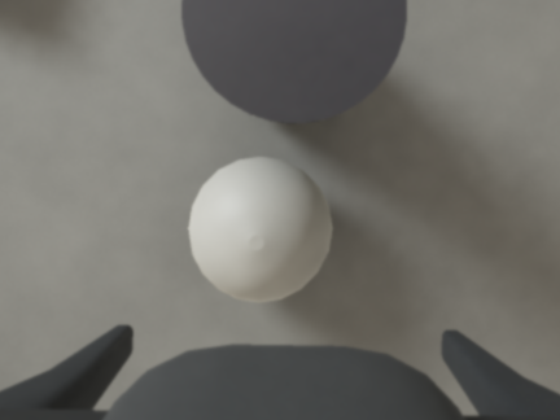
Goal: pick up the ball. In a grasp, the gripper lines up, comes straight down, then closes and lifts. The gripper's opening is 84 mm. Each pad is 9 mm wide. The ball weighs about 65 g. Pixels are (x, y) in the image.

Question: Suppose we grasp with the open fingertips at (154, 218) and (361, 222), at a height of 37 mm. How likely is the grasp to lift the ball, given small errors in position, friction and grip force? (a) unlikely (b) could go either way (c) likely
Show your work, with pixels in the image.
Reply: Way in: clear.
The fingers overlap it by 23 mm from their tips.
Width at the pads: 56 mm
Once gripped, the pads press on it about 15° from head-on.
Weight: about 65 g
Center of mass: (260, 227), 4 mm horizontally from the middle of where it's gripped
The pads can hold that.
Answer: c
